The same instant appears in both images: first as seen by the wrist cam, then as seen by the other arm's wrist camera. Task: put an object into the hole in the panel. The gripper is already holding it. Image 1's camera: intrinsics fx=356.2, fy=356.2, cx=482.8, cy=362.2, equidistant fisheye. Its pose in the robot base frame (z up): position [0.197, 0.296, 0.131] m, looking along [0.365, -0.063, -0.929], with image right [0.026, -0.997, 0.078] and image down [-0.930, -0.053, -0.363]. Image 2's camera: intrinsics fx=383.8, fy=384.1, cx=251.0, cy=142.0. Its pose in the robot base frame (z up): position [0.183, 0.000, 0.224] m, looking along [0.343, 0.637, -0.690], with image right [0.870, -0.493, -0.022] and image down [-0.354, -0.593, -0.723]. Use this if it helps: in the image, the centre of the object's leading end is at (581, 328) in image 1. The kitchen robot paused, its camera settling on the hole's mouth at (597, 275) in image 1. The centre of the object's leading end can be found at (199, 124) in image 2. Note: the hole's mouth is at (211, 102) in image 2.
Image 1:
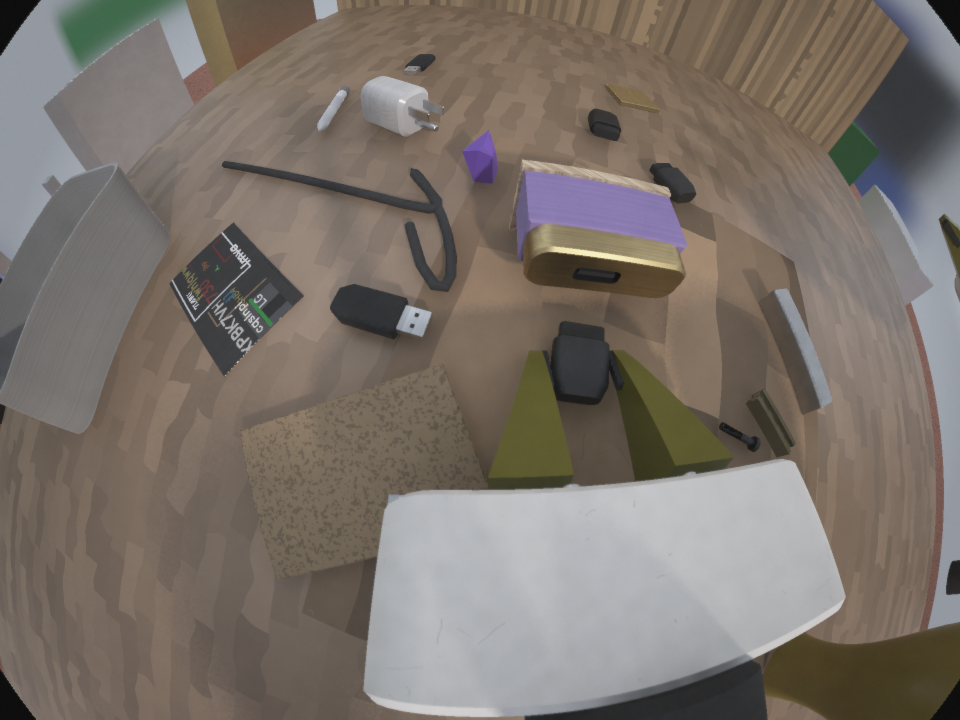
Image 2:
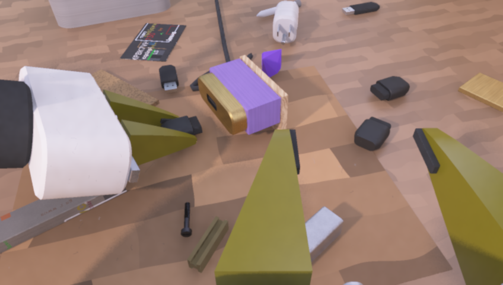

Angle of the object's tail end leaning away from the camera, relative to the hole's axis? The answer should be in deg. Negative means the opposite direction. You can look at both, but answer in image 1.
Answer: -3

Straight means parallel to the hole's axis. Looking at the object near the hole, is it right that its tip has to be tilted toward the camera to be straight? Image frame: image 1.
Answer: Yes

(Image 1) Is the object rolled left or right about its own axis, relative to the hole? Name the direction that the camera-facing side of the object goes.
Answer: Left

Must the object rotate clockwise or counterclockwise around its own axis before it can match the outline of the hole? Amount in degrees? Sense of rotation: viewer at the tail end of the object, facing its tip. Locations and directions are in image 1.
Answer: Clockwise, 5°

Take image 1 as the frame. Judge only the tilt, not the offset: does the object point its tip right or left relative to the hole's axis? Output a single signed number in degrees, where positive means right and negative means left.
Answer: 7

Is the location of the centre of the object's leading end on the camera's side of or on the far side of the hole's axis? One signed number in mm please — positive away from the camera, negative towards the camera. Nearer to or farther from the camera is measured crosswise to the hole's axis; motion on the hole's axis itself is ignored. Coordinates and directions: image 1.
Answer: 17.7
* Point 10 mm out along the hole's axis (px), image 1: (600, 297)
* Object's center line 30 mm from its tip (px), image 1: (577, 395)
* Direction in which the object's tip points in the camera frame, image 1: [0.16, -0.92, 0.37]
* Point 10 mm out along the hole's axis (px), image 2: (200, 105)
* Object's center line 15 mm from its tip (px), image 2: (182, 128)
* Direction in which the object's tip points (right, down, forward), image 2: [0.93, -0.28, 0.26]
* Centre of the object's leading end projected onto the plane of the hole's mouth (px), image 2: (213, 119)
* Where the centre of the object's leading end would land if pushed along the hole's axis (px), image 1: (578, 301)
